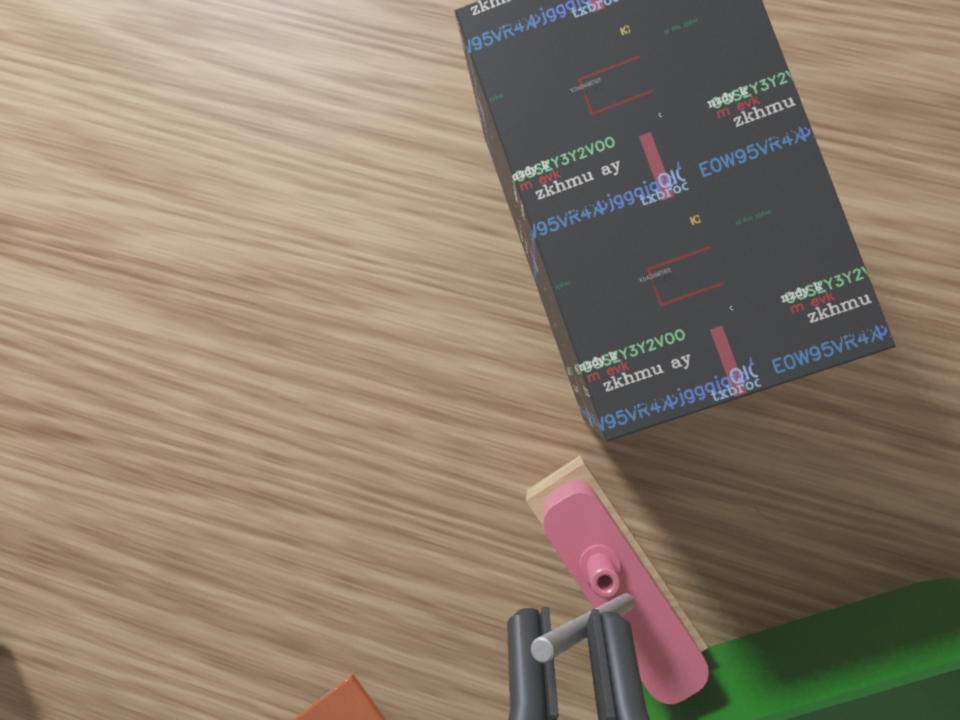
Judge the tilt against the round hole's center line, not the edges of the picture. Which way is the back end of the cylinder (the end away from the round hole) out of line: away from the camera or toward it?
Toward it

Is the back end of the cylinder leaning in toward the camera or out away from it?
toward

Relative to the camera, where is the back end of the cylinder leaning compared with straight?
Toward the camera

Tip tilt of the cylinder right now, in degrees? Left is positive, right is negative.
-15.3°

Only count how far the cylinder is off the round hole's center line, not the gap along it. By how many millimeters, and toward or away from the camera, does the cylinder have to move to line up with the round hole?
4 mm toward the camera.

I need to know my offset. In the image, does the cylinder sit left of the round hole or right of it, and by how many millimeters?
Right of it, 4 mm
